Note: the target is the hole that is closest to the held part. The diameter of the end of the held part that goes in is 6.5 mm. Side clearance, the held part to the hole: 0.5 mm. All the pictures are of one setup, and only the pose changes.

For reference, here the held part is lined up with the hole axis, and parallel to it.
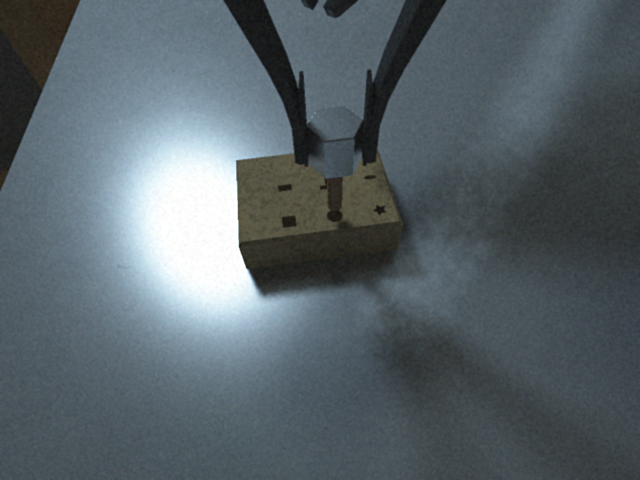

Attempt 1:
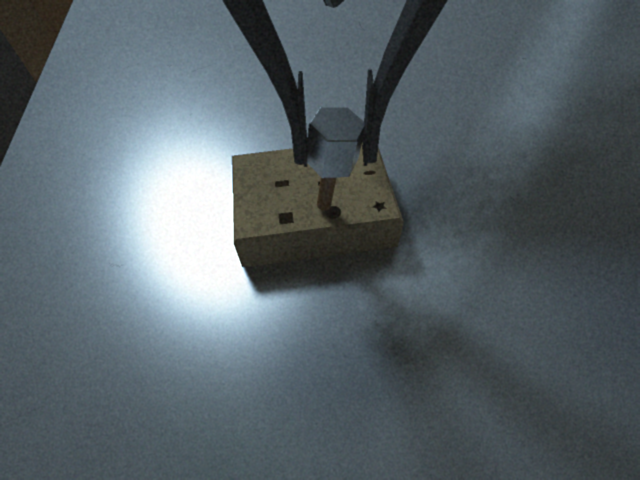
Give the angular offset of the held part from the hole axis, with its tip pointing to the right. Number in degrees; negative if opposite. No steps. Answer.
-8
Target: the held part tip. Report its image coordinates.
(323, 204)
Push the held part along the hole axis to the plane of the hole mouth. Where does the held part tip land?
(324, 208)
